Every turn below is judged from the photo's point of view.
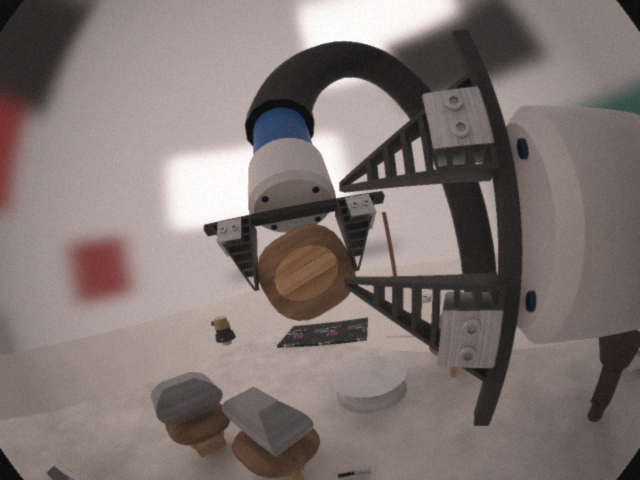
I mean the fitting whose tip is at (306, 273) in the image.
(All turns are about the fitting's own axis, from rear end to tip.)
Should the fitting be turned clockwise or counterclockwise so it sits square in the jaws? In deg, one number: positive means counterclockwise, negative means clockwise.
-20

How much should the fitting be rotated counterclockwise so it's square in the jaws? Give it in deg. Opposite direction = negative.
-20
